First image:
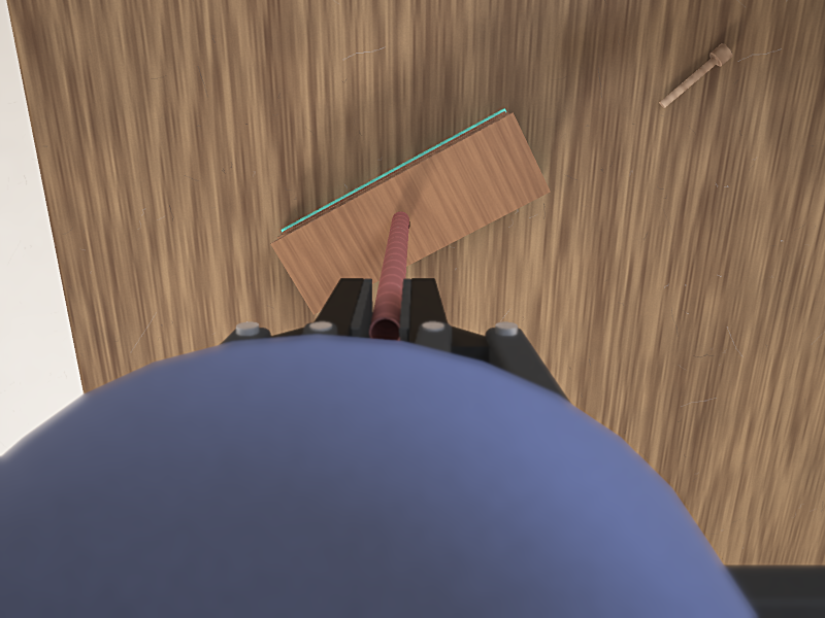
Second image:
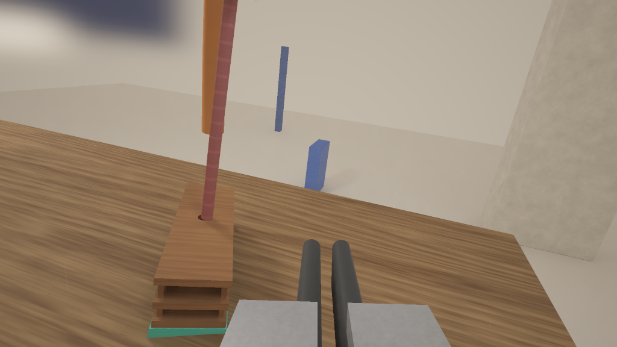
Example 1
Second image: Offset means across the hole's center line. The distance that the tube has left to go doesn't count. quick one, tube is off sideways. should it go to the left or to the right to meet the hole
to the left
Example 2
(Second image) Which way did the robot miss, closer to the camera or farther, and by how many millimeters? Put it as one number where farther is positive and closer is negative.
-1 mm
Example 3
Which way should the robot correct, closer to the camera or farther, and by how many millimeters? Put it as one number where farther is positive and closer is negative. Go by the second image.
+1 mm
